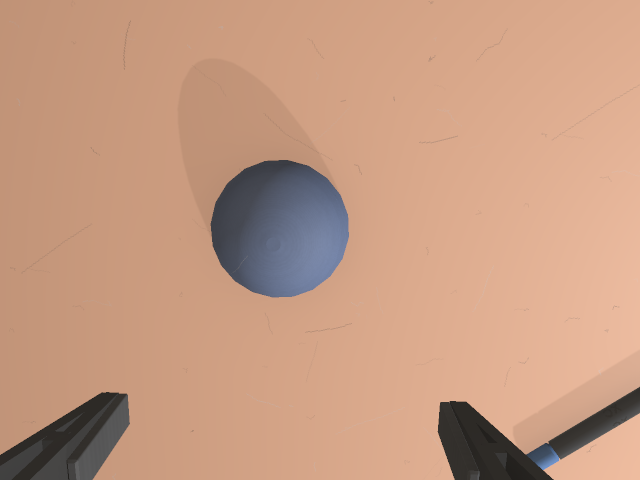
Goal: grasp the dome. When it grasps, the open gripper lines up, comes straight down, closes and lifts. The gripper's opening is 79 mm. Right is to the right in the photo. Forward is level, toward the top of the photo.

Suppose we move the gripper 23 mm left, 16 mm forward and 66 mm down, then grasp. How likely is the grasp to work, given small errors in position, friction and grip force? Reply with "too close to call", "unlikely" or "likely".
unlikely

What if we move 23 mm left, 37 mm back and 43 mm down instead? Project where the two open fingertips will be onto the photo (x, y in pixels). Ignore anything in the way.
(120, 435) and (341, 441)

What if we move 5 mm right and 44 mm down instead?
(192, 337) and (424, 343)

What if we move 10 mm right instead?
(170, 408) and (479, 416)

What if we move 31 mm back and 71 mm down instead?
(202, 382) and (397, 387)

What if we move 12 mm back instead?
(133, 450) and (436, 458)

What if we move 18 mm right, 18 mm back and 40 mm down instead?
(231, 392) and (464, 398)
